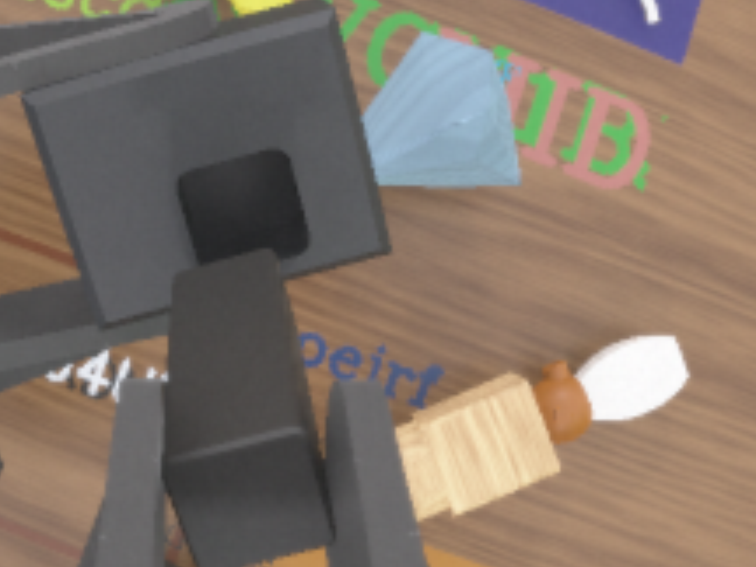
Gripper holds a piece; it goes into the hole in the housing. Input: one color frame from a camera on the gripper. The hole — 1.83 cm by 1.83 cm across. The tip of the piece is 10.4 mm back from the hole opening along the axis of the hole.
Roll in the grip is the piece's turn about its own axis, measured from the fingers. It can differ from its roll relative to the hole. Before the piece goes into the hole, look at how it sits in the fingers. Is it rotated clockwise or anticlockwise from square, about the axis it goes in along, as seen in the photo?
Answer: It's rotated anticlockwise from square.

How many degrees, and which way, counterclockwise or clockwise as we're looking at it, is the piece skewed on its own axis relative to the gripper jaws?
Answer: 17 degrees counterclockwise

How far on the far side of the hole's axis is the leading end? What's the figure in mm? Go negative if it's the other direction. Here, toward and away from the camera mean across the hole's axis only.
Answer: 11

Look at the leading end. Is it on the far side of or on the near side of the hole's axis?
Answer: far side

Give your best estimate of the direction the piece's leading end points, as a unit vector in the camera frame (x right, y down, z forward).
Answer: [-0.03, -0.40, 0.92]

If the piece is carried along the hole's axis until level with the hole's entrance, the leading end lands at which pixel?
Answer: [232, 280]

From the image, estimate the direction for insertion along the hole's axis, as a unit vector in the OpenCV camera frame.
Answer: [-0.06, -0.39, 0.92]

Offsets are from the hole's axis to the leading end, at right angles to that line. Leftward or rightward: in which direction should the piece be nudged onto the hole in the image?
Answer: Rightward

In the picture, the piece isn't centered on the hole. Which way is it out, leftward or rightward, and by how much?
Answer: Leftward, 4 mm

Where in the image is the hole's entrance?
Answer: [244, 214]

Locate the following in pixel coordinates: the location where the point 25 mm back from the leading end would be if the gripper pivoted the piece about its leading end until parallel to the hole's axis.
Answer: [247, 382]

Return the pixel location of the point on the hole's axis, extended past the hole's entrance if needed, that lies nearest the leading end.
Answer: [248, 236]

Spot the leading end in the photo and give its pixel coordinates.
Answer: [236, 306]

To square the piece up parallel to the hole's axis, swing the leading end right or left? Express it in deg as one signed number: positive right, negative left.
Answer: -2
